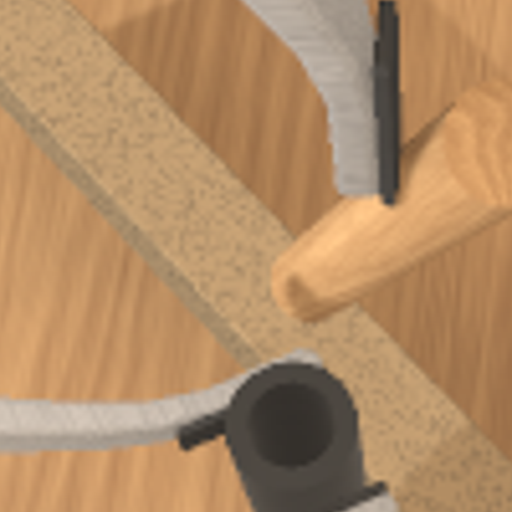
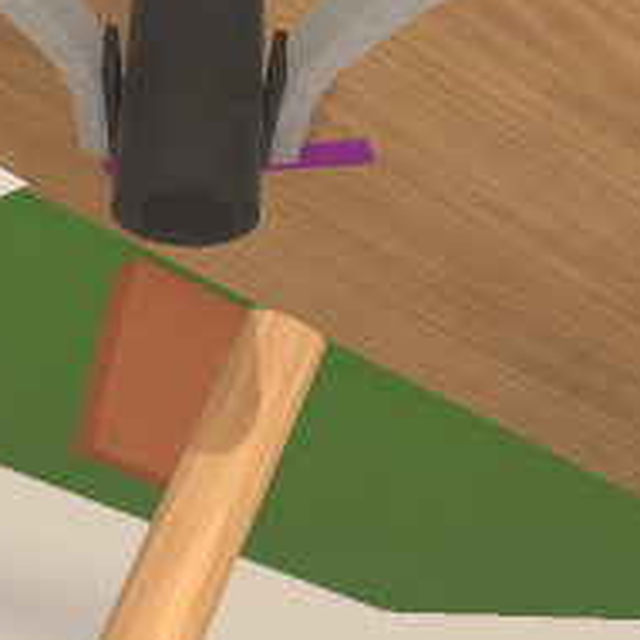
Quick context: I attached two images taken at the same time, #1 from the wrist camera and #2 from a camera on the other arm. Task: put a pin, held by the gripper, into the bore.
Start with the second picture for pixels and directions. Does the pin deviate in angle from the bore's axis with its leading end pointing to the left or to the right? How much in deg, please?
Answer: 21° right
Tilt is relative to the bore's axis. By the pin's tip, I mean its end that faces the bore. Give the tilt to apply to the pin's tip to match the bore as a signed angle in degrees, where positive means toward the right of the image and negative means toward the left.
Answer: -21°
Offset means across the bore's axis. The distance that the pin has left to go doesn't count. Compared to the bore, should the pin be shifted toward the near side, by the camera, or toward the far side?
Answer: Toward the near side, 11.5 mm.
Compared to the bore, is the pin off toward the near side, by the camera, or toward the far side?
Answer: Toward the far side, 11.5 mm.
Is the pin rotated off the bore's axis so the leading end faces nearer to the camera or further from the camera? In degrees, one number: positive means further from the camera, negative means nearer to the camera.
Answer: -6
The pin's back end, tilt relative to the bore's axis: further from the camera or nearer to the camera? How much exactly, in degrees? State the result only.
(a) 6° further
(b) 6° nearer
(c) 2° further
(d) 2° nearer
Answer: a
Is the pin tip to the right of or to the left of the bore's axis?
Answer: Right
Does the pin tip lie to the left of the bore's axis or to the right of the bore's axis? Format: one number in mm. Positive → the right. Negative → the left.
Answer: 13.6
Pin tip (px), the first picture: (309, 282)
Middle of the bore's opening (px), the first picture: (291, 424)
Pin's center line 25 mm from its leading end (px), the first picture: (350, 253)
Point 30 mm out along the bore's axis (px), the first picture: (271, 347)
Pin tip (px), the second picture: (285, 327)
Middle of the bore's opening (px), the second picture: (184, 214)
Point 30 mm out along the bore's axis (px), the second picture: (171, 442)
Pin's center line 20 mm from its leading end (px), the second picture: (225, 466)
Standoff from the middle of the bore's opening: 10.6 mm
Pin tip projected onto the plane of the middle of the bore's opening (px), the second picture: (286, 256)
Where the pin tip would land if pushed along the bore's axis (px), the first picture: (314, 311)
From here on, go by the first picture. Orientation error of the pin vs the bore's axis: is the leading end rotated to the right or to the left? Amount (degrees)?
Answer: 12° left
